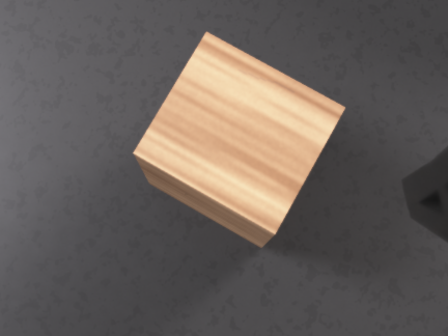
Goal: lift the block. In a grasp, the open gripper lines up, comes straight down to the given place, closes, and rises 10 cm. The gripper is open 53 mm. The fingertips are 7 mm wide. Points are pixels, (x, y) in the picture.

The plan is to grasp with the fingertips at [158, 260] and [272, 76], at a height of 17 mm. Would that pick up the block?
Yes.
